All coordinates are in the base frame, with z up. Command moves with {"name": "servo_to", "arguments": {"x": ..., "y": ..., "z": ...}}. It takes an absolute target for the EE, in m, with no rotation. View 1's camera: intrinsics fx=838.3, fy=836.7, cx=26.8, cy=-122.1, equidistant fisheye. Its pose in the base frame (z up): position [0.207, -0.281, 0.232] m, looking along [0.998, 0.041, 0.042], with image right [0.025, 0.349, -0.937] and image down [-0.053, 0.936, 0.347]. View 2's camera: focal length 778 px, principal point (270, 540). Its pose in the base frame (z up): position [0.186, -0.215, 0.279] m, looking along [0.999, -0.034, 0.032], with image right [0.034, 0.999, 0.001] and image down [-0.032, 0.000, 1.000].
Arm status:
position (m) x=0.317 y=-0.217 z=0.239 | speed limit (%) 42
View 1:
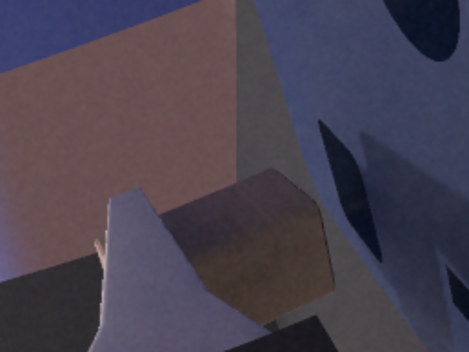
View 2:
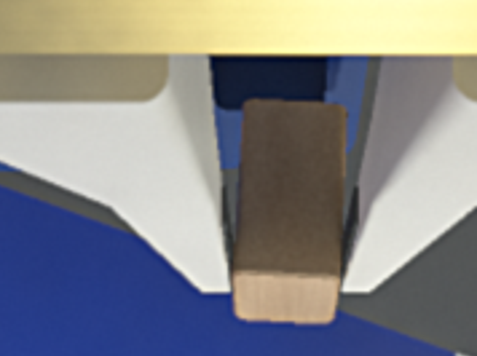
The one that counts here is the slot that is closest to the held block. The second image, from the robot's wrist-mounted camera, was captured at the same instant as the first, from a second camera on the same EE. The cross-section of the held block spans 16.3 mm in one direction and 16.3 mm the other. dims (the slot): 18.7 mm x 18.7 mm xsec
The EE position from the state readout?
x=0.317 y=-0.217 z=0.239
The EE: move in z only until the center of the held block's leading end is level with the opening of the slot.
{"name": "servo_to", "arguments": {"x": 0.317, "y": -0.217, "z": 0.231}}
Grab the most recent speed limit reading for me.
42%
